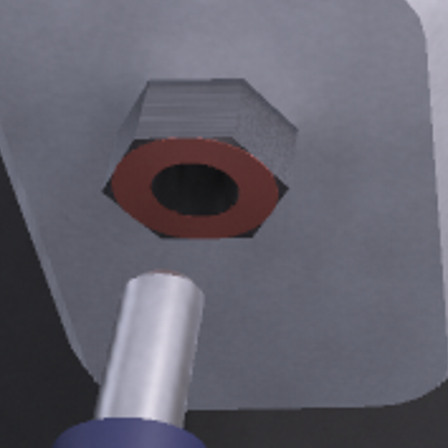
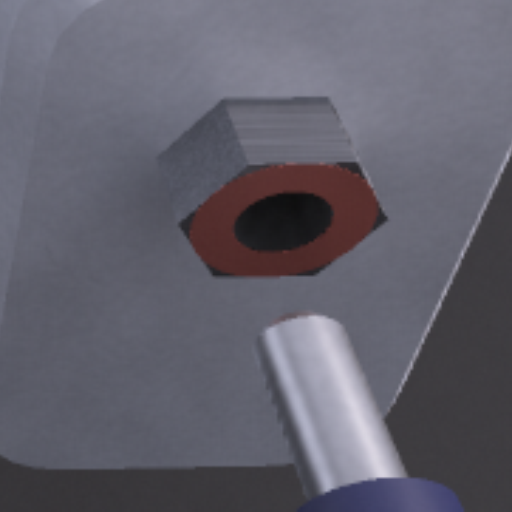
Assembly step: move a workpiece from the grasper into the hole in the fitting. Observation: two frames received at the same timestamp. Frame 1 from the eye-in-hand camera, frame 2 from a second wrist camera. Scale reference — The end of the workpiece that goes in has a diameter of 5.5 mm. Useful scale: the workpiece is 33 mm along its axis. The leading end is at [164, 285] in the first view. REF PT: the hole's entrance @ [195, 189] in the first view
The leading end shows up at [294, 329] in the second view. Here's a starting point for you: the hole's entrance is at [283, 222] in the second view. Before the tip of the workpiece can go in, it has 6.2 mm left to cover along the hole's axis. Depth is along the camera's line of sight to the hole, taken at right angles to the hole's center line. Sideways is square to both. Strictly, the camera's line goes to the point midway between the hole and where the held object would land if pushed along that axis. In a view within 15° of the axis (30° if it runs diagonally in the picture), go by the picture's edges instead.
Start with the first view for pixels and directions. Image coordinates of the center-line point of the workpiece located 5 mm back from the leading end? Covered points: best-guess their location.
[150, 359]
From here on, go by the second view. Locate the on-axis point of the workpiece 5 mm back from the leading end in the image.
[327, 412]
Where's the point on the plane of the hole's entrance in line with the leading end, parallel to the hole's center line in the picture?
[259, 238]
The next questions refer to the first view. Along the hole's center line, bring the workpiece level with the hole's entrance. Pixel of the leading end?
[182, 204]
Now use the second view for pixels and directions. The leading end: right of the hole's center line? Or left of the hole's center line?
Left
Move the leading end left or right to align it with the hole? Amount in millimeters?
Right, 1.7 mm
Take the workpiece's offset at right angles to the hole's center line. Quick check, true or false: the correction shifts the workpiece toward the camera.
True
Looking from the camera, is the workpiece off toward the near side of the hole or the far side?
Far side
